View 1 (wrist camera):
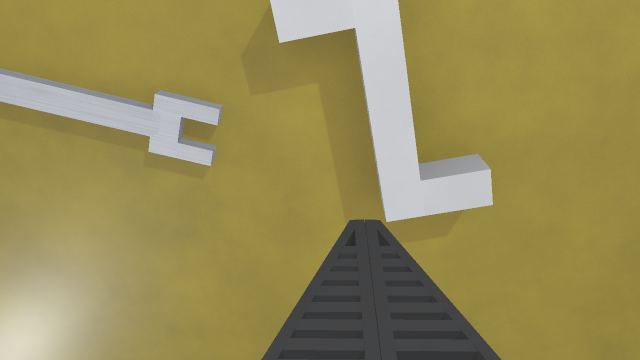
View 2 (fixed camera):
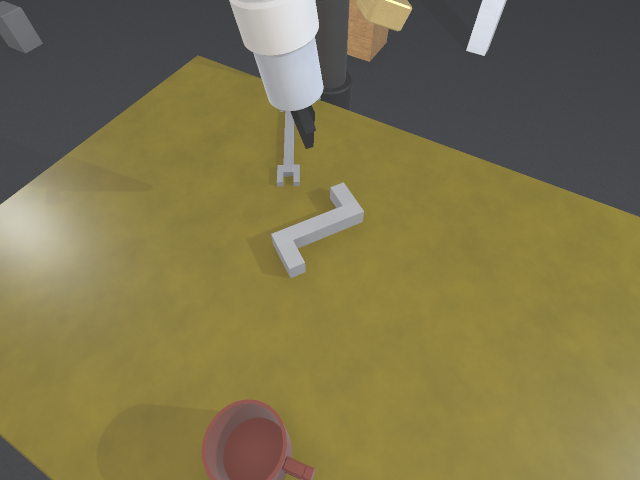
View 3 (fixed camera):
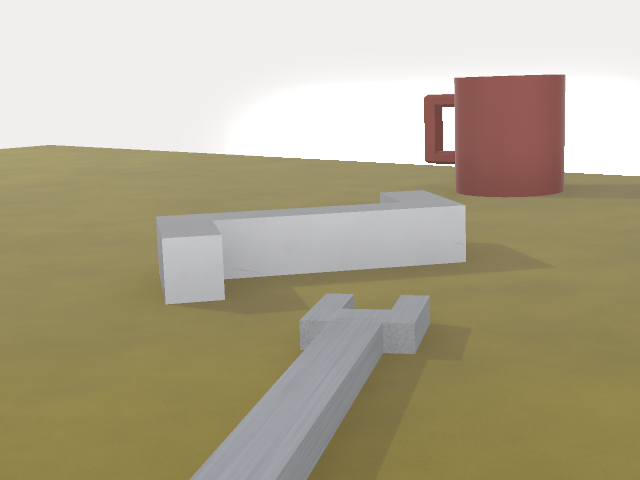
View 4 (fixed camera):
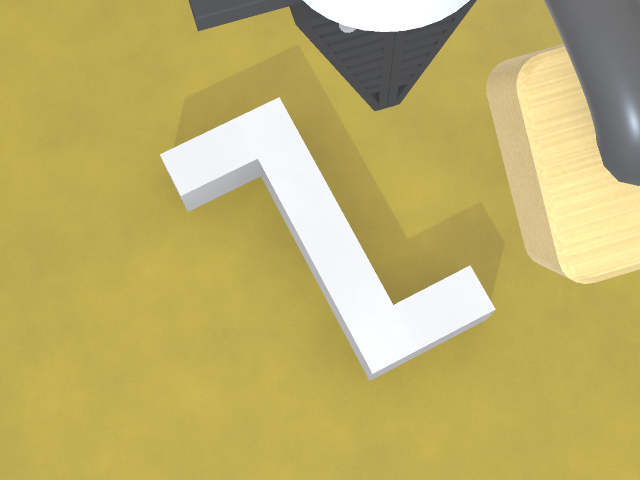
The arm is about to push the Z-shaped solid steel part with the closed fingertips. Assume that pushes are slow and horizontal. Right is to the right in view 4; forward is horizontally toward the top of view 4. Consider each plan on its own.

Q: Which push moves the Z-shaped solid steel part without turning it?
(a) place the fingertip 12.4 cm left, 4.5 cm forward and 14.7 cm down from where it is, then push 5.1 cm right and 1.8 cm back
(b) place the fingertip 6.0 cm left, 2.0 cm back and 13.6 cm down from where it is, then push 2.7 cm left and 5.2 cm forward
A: (a)

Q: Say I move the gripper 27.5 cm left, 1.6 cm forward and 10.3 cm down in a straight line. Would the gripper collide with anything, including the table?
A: Yes.

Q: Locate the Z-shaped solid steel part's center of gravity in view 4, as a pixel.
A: [324, 237]

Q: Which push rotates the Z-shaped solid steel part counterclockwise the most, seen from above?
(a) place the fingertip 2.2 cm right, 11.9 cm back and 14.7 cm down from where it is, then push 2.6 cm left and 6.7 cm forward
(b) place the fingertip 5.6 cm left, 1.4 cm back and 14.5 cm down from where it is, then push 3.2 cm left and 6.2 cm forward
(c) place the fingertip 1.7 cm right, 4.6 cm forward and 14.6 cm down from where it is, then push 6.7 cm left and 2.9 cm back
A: (c)

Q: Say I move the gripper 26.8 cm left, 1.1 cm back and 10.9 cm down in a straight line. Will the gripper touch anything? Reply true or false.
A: false

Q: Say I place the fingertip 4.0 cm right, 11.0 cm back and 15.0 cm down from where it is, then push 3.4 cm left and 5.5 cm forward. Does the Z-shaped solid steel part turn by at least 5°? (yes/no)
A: no

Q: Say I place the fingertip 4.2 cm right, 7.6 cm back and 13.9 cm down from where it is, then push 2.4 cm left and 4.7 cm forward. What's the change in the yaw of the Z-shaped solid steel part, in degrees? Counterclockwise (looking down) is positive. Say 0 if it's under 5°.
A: 8

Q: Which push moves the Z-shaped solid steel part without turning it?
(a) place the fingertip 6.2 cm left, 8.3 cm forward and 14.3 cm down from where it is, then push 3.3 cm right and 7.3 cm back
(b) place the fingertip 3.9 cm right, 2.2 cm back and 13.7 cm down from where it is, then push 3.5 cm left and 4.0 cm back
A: (a)

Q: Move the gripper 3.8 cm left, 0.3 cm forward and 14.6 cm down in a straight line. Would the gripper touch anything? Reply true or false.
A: true

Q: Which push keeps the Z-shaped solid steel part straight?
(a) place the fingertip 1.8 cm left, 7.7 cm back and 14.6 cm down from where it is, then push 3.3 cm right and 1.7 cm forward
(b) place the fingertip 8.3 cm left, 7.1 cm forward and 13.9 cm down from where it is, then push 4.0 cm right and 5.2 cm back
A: (b)
